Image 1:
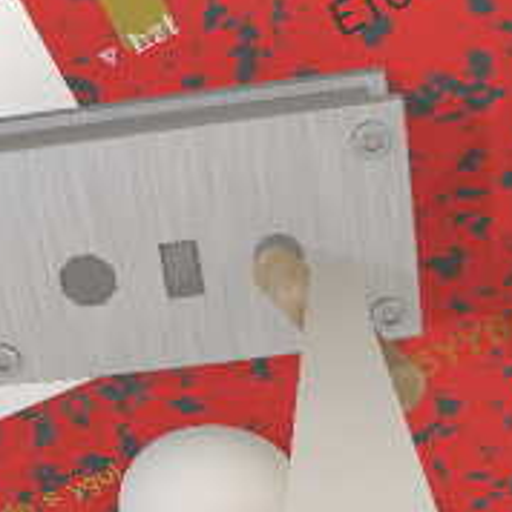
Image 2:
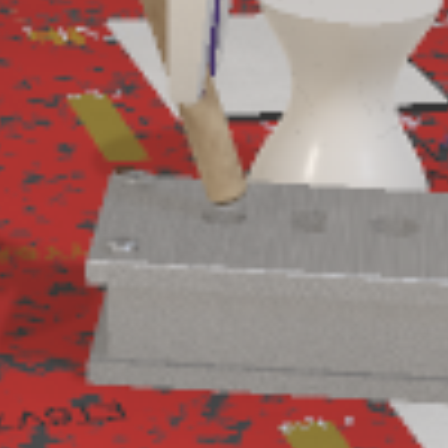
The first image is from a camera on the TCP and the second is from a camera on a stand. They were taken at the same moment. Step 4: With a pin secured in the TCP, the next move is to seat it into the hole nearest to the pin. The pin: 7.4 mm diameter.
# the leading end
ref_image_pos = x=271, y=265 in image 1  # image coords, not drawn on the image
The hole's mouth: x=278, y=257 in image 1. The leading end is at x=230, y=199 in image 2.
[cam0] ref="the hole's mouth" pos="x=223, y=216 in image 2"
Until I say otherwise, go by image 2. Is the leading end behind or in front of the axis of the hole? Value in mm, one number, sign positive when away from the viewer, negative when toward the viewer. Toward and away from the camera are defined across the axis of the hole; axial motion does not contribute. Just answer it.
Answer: -0.3
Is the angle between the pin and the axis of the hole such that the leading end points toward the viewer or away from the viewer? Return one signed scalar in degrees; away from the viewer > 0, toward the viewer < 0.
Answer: -4
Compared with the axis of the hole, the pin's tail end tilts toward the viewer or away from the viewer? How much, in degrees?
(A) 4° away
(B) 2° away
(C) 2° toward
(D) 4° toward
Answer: A
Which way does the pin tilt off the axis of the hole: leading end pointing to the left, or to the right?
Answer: right
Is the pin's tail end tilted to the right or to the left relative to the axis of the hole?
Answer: left
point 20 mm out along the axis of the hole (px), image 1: x=285, y=315
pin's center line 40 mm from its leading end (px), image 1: x=398, y=390
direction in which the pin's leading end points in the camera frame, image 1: [-0.41, -0.26, 0.87]
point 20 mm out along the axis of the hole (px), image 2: x=225, y=104
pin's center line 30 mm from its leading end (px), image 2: x=174, y=31
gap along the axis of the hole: 3.3 mm
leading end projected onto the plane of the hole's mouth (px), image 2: x=229, y=217
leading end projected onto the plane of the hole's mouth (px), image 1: x=270, y=257
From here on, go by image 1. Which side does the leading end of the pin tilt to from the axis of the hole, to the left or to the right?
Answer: left
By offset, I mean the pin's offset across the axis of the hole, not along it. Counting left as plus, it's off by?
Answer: 1.2 mm
